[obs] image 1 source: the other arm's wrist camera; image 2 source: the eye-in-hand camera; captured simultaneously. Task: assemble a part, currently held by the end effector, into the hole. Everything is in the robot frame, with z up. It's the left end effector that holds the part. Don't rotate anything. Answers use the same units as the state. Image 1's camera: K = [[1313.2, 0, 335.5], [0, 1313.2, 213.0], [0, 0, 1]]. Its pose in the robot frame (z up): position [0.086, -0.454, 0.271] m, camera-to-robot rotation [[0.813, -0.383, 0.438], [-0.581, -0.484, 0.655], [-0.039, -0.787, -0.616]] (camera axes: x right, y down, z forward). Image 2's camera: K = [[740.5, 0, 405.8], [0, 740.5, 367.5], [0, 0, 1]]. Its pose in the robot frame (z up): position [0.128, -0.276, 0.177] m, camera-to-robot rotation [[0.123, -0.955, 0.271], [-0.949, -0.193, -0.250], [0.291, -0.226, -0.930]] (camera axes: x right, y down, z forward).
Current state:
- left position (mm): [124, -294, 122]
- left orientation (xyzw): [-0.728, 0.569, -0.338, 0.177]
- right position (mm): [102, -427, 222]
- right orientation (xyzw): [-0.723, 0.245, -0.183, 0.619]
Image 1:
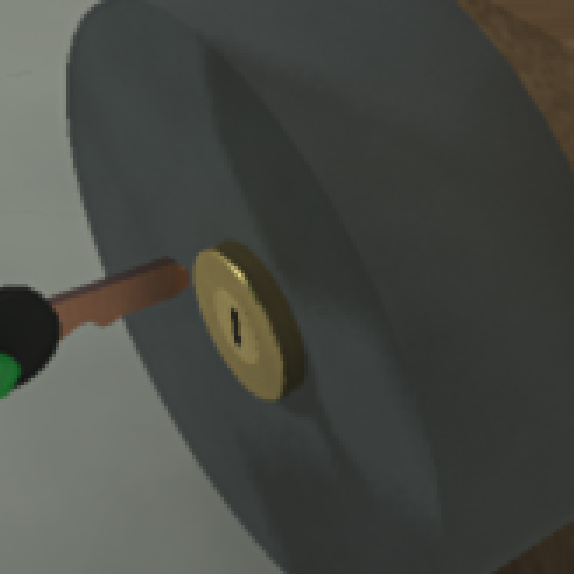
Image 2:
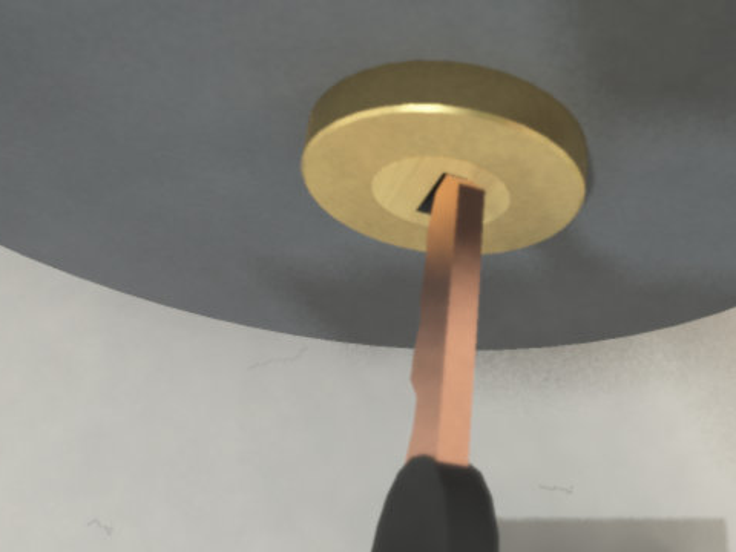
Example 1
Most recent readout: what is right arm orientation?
[-0.723, 0.245, -0.183, 0.619]

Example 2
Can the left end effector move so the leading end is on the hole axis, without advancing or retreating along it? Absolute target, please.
[124, -297, 108]

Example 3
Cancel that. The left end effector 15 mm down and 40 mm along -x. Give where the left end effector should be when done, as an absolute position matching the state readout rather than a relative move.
[84, -294, 107]
